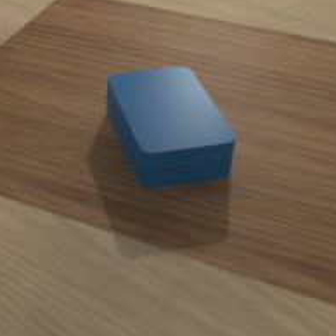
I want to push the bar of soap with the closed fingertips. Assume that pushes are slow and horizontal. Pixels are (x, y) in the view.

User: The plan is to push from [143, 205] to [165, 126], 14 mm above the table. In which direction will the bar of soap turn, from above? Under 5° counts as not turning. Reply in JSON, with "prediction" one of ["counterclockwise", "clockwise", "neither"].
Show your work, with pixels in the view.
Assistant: In the view, it goes mostly up.
The center of mass is at [166, 123].
The push's line passes through the center of mass.
Pushing up, through the center of mass, slides it with almost no turn.
Answer: {"prediction": "neither"}
